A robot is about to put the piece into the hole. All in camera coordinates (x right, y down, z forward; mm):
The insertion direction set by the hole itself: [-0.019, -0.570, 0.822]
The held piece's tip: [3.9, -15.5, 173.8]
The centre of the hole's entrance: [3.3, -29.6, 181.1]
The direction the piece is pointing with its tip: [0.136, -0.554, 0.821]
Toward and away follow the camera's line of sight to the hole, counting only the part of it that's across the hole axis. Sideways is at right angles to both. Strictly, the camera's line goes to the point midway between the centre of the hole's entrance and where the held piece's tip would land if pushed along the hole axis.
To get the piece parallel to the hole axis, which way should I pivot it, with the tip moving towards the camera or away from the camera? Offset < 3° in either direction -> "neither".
neither

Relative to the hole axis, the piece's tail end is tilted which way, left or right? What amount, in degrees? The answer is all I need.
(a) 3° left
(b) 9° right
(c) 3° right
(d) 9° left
d

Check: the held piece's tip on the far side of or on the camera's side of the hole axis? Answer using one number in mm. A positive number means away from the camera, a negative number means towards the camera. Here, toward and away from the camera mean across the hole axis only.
+7
